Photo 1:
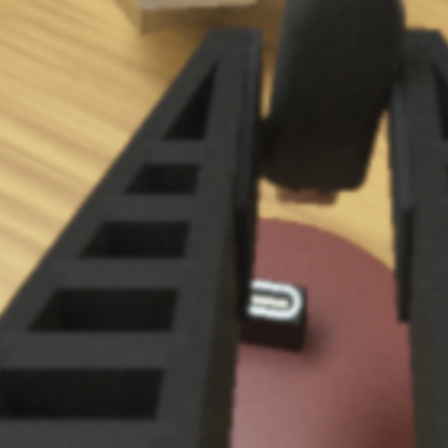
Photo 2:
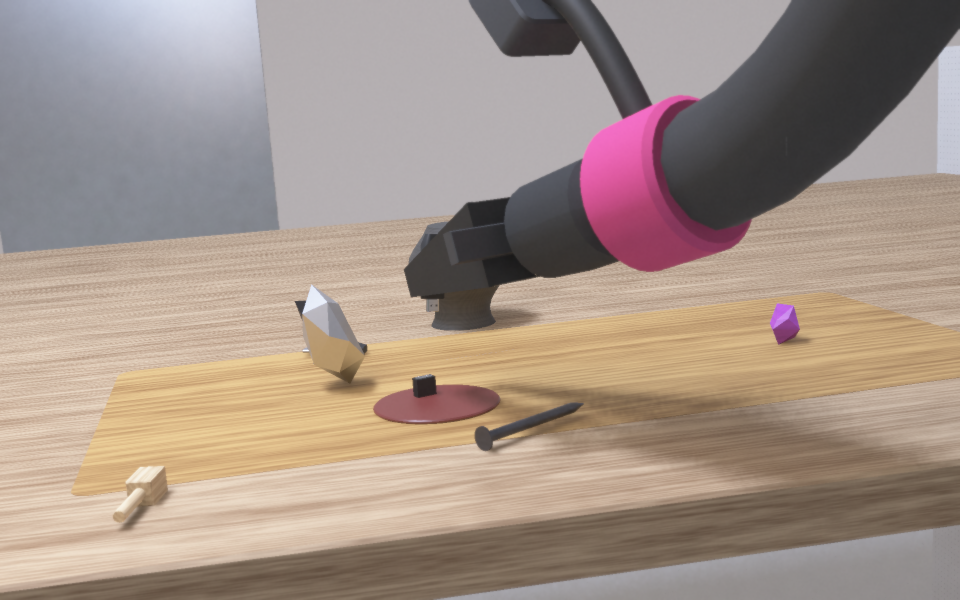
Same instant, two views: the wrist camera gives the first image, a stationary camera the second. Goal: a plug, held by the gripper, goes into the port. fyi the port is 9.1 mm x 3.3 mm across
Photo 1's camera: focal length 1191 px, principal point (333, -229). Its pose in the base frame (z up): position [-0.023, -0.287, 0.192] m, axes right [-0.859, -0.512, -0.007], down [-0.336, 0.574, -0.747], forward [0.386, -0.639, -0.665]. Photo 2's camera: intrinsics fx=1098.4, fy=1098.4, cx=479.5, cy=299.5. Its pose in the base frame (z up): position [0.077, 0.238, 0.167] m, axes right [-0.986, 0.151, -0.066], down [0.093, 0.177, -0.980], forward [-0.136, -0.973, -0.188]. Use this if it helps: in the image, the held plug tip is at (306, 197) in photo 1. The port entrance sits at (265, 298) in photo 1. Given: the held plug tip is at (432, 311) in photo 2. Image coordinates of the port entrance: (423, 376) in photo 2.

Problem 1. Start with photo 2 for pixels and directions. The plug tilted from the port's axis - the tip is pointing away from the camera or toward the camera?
toward
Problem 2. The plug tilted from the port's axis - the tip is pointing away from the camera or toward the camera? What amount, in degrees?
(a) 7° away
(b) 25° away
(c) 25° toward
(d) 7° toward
d
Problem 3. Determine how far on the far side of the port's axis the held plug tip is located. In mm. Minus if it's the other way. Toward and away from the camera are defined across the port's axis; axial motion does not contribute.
2
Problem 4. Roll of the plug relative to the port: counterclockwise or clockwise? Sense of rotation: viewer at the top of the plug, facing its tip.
counterclockwise
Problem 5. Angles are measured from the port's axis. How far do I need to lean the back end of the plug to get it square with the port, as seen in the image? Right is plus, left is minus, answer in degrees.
-5°
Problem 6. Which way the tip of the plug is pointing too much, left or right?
It points too much to the left.
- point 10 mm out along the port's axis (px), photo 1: (262, 267)
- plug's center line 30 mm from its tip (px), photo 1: (337, 49)
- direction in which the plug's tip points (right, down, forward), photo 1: [-0.13, 0.78, 0.61]
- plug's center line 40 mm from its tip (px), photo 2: (432, 238)
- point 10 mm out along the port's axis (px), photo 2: (422, 359)
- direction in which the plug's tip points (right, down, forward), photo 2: [-0.01, 1.00, 0.06]
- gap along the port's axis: 36 mm
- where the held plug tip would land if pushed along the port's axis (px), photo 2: (437, 374)
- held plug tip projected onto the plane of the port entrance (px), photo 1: (311, 320)
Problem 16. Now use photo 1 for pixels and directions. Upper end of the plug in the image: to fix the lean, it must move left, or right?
left
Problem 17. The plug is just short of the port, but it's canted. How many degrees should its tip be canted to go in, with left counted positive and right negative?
-8°
